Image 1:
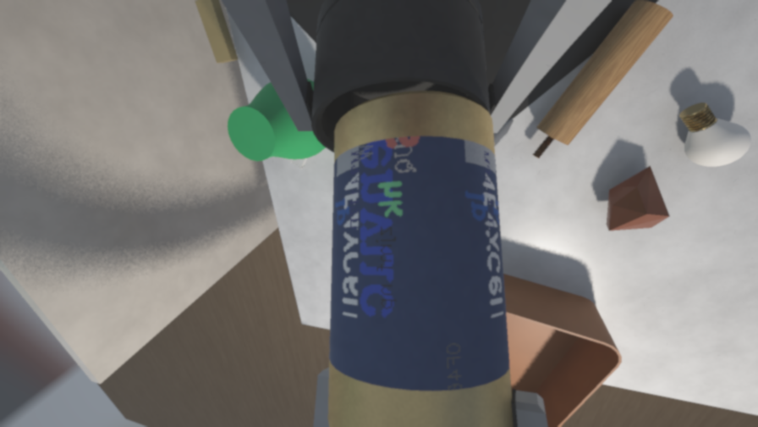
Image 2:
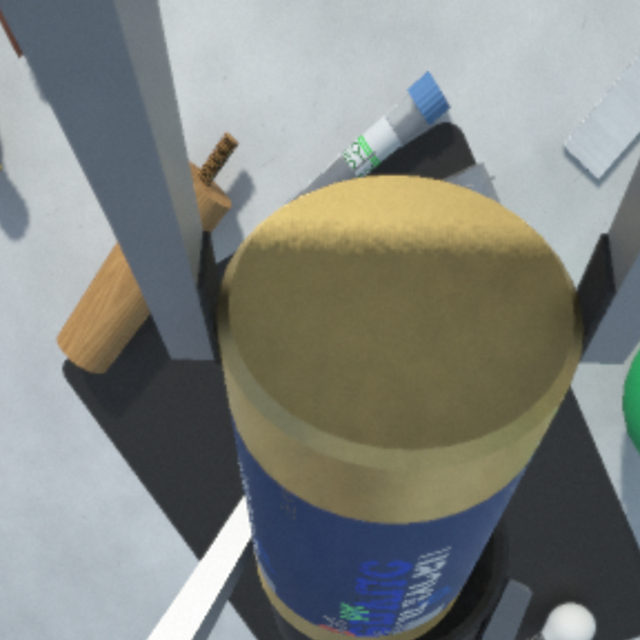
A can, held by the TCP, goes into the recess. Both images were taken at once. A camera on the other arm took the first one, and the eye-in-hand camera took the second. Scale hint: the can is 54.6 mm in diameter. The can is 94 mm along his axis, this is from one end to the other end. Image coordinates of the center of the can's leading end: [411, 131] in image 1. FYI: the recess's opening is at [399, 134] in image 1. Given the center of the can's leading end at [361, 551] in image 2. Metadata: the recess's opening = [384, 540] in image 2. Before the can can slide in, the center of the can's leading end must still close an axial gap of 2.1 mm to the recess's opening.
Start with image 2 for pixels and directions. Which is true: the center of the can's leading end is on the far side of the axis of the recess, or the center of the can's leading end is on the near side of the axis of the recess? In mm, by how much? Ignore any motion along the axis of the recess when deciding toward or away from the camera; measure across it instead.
near side, 5 mm
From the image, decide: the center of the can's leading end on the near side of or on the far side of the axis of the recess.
near side
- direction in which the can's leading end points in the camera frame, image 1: [0.00, -0.99, 0.16]
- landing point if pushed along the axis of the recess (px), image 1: [411, 125]
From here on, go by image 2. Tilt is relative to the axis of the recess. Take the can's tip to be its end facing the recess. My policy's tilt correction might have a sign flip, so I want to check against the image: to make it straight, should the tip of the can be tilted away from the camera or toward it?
The tip should be tilted away from the camera.
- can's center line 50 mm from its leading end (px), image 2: [376, 453]
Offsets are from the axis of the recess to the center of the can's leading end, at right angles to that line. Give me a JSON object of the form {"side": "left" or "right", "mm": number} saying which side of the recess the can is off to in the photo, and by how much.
{"side": "left", "mm": 6}
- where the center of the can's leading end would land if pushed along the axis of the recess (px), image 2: [360, 554]
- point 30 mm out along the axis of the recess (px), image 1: [399, 210]
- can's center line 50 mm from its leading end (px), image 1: [414, 273]
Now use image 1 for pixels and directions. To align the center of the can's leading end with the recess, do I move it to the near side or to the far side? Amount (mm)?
far side, 6 mm
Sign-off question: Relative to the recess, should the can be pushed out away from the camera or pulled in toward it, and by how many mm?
Out away from the camera, 6 mm
